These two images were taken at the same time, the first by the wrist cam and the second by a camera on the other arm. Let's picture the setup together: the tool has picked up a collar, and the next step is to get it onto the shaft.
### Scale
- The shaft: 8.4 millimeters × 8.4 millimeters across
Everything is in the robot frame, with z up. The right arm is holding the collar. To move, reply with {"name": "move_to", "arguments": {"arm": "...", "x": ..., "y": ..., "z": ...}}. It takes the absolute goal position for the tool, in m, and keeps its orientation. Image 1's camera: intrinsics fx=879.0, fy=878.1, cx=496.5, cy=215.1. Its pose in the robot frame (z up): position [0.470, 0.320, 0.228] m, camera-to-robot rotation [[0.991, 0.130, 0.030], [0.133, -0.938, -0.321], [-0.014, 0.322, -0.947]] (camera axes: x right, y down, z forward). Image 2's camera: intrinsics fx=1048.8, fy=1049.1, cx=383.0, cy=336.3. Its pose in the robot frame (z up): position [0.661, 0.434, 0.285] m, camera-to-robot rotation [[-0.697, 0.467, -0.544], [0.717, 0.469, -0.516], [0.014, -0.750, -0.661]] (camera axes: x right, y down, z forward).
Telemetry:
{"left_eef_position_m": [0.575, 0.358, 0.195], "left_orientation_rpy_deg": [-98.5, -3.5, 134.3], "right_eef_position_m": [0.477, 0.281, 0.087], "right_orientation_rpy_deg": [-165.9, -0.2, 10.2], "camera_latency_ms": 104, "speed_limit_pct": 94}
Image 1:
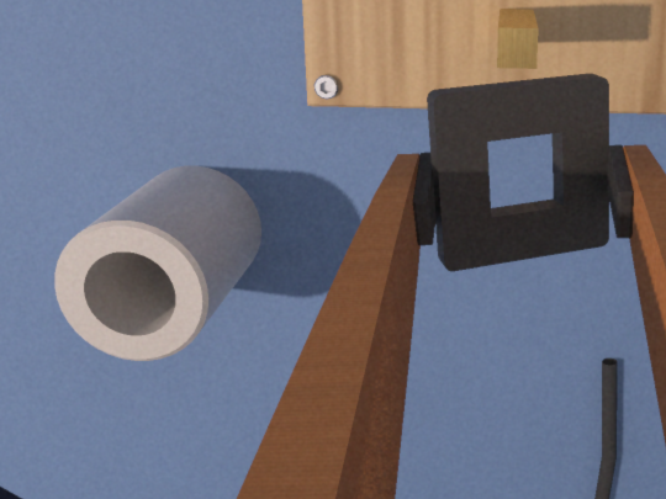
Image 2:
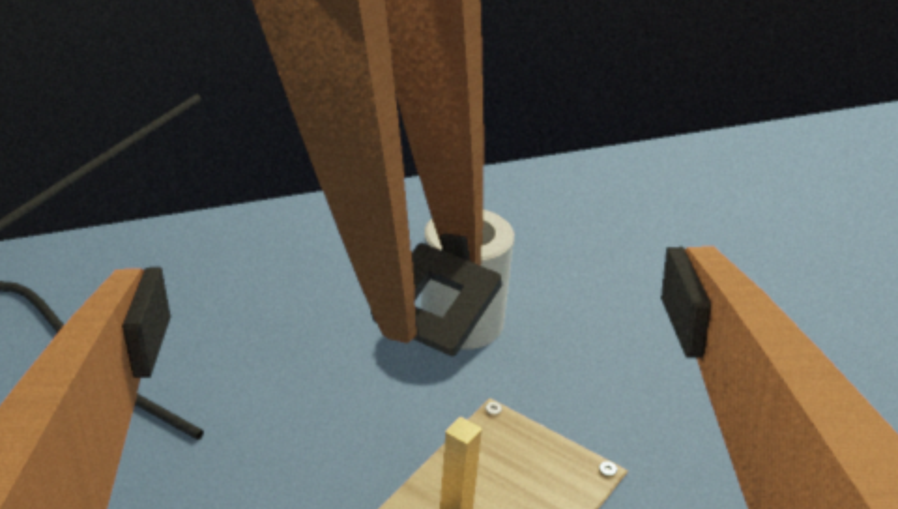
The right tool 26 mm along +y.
{"name": "move_to", "arguments": {"arm": "right", "x": 0.477, "y": 0.307, "z": 0.087}}
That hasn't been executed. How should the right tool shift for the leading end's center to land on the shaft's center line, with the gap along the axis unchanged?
{"name": "move_to", "arguments": {"arm": "right", "x": 0.476, "y": 0.294, "z": 0.087}}
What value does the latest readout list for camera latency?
104 ms
